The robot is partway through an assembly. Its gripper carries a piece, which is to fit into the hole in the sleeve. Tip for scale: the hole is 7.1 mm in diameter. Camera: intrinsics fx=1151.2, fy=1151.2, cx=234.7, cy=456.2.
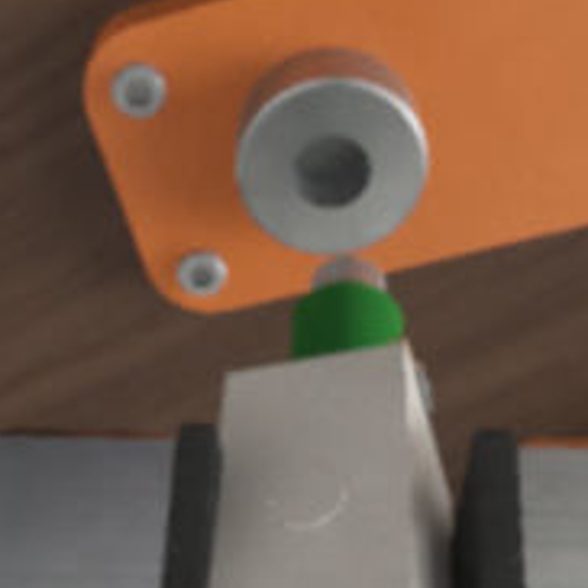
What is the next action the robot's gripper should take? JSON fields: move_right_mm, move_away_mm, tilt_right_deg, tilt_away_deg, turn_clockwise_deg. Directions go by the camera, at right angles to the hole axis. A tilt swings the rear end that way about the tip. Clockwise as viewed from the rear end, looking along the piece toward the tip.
{"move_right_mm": -0.1, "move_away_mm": -3.2, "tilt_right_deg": 6, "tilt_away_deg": -8, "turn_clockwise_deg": 0}
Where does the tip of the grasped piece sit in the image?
(347, 283)
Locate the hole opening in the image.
(331, 173)
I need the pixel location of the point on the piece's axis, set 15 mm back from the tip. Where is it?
(344, 414)
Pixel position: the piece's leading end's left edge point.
(310, 287)
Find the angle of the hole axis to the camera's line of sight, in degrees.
26
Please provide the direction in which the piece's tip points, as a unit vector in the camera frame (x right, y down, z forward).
[0.08, -0.74, 0.67]
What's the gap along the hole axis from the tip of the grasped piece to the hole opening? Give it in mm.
14 mm
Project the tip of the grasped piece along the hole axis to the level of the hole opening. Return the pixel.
(336, 204)
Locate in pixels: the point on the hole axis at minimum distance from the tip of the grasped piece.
(342, 250)
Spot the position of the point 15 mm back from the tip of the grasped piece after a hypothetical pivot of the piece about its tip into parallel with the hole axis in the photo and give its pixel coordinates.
(362, 391)
